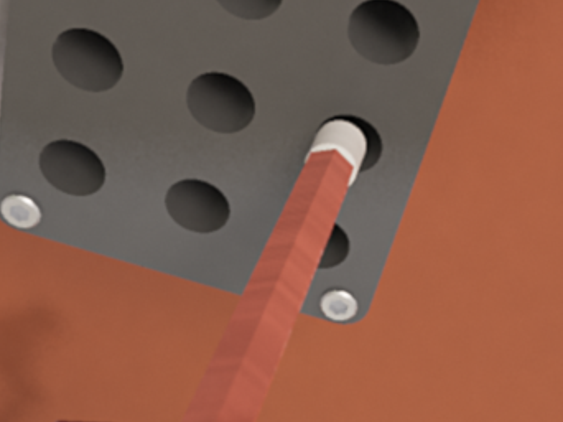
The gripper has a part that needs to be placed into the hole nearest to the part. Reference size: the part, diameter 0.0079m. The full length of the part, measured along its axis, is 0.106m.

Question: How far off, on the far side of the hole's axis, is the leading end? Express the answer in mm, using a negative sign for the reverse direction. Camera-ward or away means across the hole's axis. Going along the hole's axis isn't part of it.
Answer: -2.7

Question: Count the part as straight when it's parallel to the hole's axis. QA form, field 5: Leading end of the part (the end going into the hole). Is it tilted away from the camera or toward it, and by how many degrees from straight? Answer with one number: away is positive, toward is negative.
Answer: 5.9°

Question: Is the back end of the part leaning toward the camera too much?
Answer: Yes

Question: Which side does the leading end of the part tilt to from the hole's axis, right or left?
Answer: right

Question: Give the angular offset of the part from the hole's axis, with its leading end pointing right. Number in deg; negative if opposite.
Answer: 2.8
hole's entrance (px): (348, 144)
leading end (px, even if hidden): (342, 141)
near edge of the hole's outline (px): (357, 116)
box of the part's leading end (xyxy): [323, 124, 360, 158]
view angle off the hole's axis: 32.3°
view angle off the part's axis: 26.6°
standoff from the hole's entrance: 4.1 mm
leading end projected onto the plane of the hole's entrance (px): (346, 128)
